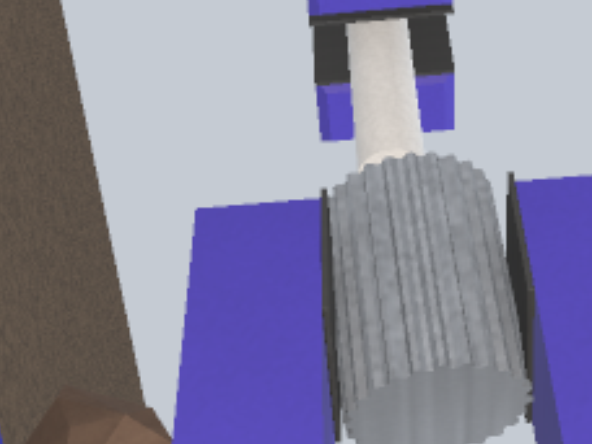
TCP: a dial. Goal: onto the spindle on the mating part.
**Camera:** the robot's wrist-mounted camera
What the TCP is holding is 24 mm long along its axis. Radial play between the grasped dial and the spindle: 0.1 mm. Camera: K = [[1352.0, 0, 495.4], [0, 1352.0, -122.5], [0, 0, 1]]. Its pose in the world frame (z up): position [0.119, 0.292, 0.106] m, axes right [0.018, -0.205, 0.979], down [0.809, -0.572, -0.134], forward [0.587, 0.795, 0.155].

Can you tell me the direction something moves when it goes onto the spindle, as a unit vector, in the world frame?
[0.00, 1.00, 0.07]
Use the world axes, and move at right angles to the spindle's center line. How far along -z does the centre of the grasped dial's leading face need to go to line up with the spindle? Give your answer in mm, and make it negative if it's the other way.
+1.3
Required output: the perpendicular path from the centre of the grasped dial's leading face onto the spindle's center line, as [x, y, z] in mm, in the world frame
[8.5, 0.1, -1.3]
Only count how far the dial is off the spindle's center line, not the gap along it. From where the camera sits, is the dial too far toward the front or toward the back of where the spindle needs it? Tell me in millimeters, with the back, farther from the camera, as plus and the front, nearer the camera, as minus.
-8.5 mm
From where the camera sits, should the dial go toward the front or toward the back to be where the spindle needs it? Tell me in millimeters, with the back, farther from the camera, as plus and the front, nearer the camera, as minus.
+8.5 mm
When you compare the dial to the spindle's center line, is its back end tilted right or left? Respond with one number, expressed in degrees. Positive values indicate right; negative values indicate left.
+2
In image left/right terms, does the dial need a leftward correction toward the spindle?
Yes
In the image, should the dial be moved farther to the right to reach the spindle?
No
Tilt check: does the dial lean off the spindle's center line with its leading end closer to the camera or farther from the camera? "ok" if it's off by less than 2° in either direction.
closer
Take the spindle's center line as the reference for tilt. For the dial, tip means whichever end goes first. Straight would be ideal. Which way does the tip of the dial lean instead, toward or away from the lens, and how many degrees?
Toward the lens, 7°
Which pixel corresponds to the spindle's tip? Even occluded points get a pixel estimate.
[392, 173]
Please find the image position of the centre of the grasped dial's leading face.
[408, 203]
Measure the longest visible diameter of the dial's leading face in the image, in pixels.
157
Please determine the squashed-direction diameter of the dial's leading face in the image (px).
88
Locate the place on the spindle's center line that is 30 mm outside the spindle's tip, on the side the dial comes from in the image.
[415, 399]
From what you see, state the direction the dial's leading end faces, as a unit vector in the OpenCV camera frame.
[-0.17, -0.67, 0.72]
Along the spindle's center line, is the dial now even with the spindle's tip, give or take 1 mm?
no
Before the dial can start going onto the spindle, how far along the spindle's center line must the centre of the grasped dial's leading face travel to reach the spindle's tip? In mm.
12.1 mm
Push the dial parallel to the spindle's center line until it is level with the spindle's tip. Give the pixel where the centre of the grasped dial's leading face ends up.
[399, 121]
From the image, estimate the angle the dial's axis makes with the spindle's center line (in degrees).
7
